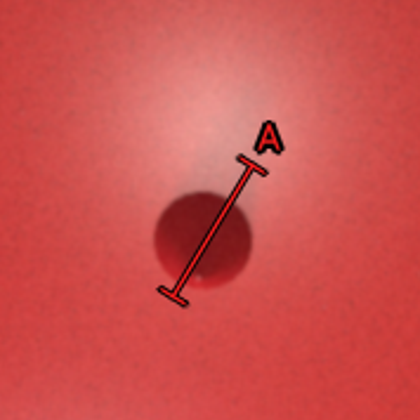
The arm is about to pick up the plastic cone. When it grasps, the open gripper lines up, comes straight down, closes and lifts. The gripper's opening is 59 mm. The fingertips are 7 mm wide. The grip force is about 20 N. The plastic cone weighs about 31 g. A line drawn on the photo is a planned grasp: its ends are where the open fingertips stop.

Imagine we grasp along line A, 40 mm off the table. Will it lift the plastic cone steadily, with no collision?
Yes.
